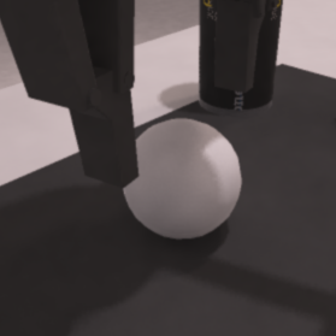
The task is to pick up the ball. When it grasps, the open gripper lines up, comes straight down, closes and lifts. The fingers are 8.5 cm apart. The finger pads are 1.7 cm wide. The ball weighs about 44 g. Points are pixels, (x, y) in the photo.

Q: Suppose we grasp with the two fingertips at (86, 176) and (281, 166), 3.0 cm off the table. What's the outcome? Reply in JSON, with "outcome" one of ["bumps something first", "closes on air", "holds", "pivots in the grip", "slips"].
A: {"outcome": "holds"}
